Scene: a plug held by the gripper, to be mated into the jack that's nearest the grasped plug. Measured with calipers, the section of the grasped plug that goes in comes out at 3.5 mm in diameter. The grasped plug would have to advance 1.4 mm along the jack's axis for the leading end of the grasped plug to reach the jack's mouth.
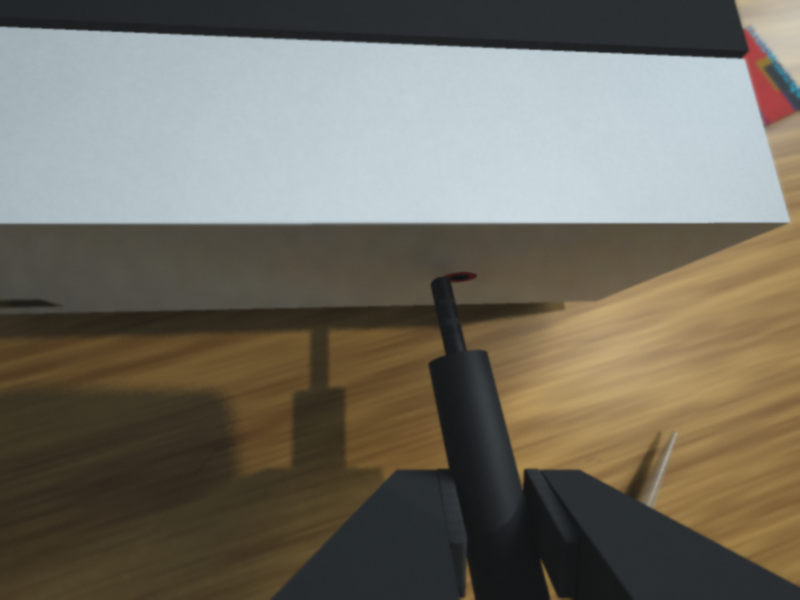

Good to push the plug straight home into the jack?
No. Tilt the plug's tail end 8 degrees left and 8 degrees farther from the camera, pivoting on its tip. Shift the plug 3 mm right and 4 mm farther from the camera. Then push it straight in.
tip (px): [439, 279]
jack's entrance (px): [459, 277]
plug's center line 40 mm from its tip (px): [499, 544]
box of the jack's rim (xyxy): [448, 274, 470, 280]
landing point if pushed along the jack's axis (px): [439, 272]
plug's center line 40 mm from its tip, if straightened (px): [457, 537]
